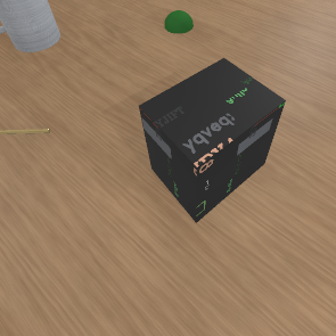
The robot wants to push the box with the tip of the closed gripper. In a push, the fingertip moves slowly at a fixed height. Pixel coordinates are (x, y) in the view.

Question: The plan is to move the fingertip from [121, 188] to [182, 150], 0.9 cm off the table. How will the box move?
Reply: It slides, and turns clockwise by about 25° (seen from above).
